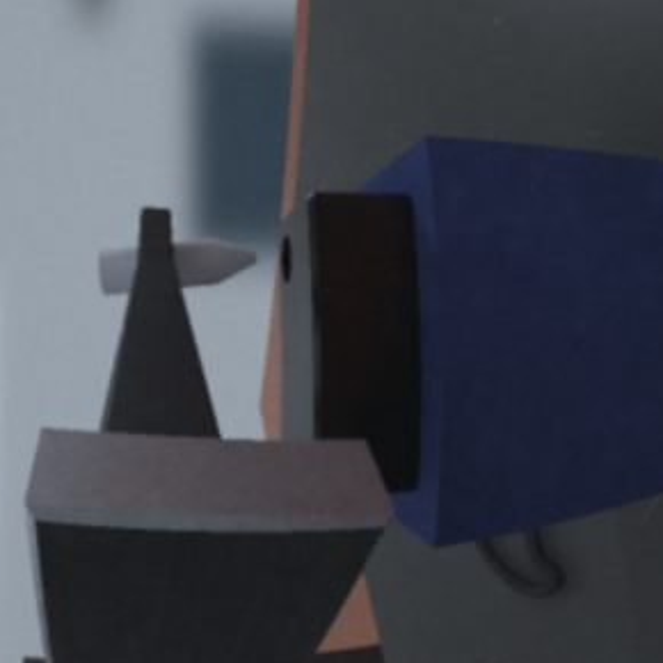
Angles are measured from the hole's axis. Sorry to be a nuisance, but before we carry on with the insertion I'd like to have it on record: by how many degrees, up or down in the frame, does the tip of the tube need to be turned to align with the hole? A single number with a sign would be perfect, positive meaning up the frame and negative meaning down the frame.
-5°
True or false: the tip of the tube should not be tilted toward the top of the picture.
True
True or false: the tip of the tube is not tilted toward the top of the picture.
False
